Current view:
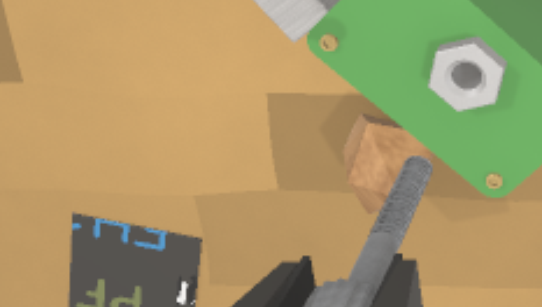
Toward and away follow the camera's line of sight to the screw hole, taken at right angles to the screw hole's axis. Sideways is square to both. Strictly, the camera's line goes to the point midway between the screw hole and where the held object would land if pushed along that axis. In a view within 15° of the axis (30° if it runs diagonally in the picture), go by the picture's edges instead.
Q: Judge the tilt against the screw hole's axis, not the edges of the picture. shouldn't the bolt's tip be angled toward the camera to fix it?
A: no
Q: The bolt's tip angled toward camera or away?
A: toward
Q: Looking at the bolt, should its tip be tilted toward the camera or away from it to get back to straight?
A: away
